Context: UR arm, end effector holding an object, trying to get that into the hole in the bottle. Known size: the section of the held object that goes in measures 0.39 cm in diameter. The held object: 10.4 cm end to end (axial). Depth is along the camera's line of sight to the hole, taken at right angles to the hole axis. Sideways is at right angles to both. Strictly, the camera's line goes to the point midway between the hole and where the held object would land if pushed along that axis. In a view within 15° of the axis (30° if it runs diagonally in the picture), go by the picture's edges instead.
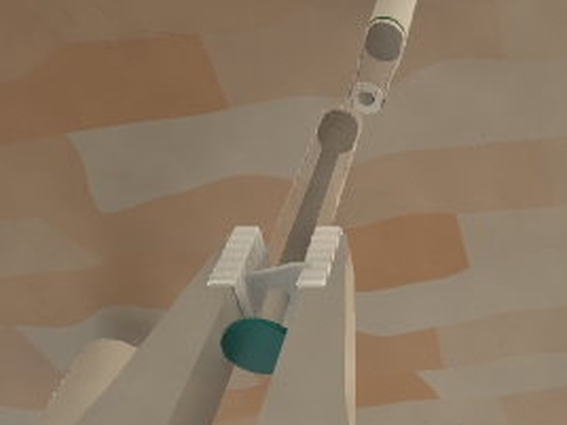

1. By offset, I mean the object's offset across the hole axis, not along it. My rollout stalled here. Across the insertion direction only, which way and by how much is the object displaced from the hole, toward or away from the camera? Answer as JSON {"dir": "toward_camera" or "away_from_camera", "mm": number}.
{"dir": "away_from_camera", "mm": 3.2}

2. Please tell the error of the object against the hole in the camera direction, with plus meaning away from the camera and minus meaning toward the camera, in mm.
+3.2 mm

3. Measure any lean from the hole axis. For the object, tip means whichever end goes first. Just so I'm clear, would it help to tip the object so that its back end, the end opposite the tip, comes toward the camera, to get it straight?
No

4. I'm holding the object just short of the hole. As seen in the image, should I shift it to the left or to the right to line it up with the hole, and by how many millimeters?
To the right, 4.7 mm

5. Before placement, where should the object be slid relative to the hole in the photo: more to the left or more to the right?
It should be slid more to the right.
